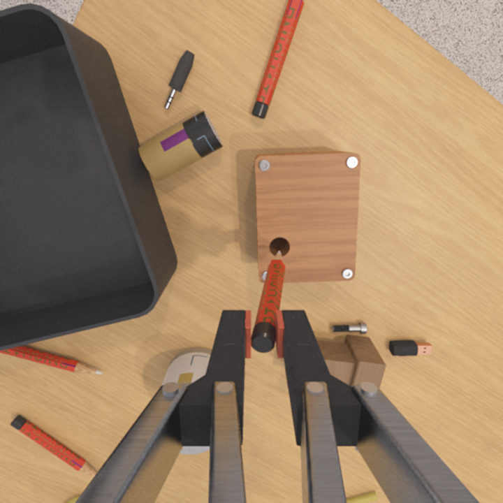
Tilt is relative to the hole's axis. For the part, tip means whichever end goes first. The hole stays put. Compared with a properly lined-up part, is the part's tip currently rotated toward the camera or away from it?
The tip is rotated 4° toward the camera.
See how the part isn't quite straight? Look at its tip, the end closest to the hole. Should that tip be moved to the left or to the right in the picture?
Left
